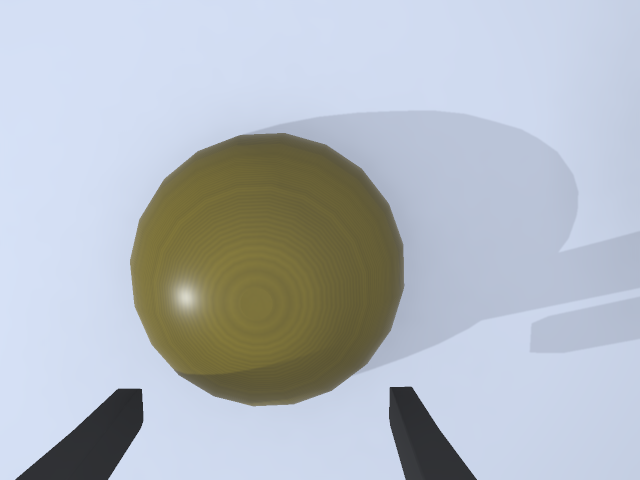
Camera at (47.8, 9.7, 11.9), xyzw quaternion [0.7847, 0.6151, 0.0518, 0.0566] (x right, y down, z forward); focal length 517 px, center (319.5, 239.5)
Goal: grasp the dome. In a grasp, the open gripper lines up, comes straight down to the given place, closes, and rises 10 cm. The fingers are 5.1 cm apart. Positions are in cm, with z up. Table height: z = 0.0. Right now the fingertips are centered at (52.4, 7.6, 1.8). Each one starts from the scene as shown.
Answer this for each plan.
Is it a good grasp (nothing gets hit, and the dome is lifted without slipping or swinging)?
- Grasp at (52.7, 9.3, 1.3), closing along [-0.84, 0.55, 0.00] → No.
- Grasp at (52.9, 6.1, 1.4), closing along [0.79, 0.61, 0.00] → No.
